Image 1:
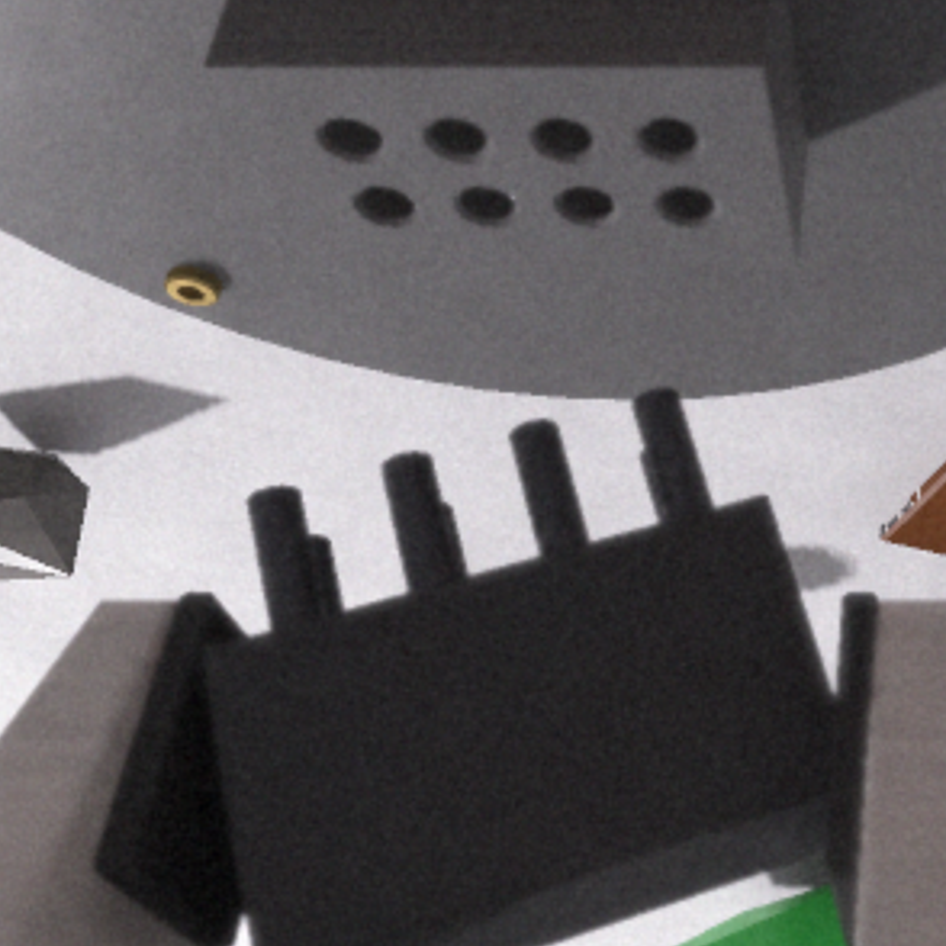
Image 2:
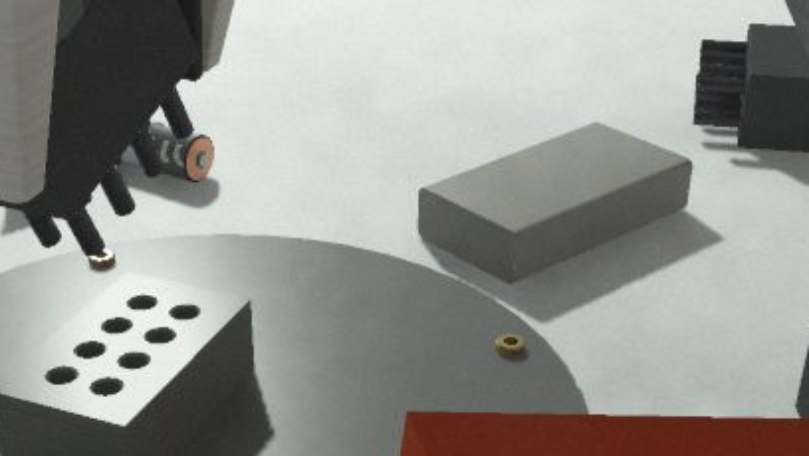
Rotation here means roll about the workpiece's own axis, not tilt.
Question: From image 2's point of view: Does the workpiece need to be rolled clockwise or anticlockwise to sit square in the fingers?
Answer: Anticlockwise
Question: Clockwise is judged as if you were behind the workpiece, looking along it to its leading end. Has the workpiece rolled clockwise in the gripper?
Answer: Yes
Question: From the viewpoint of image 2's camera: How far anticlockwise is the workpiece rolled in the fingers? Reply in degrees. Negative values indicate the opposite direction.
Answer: -8
